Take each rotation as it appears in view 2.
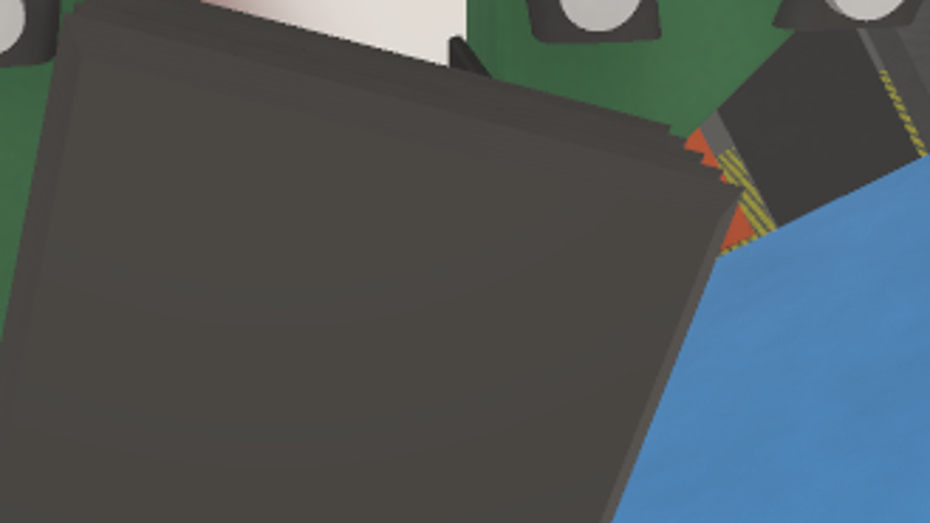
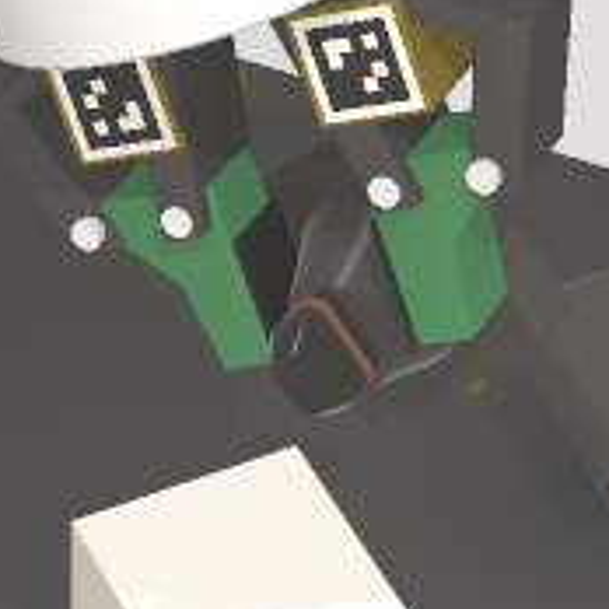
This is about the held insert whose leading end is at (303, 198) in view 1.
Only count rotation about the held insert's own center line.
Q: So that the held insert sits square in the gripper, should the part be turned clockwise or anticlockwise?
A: clockwise
